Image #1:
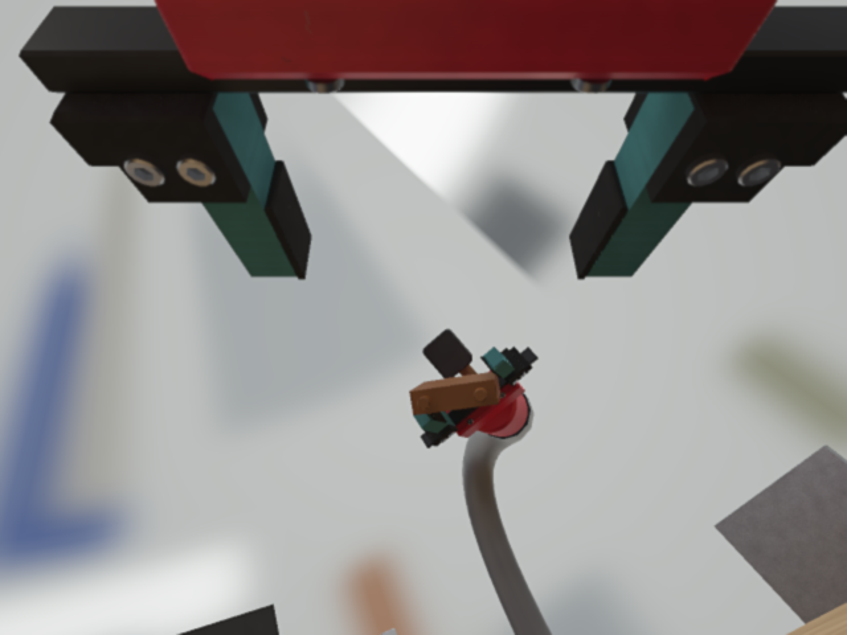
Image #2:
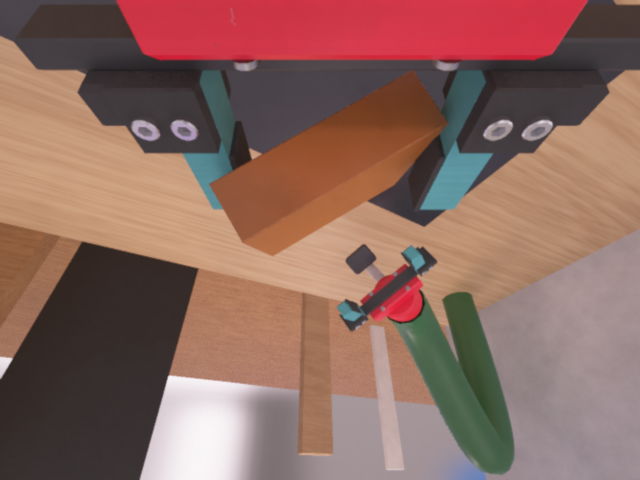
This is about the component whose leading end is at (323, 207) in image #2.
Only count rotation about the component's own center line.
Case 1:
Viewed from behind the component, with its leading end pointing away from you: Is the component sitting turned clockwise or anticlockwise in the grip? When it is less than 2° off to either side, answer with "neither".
anticlockwise
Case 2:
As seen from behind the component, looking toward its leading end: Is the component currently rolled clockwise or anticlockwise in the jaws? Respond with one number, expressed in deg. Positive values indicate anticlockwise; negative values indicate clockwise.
31
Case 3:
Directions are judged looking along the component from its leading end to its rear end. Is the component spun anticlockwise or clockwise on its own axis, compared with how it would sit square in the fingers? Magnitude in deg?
31° clockwise
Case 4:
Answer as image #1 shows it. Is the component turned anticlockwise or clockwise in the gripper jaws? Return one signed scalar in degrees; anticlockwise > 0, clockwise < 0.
-31
